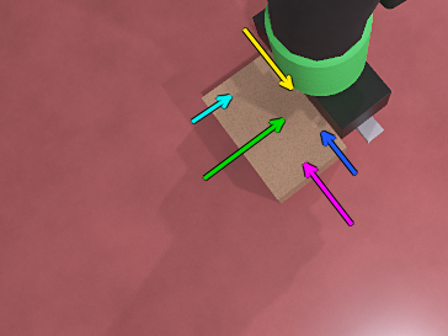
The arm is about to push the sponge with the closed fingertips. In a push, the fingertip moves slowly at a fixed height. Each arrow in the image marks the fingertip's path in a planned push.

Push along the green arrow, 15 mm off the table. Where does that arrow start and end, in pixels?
From (205, 177) to (282, 120)

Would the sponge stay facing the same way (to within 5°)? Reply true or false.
true
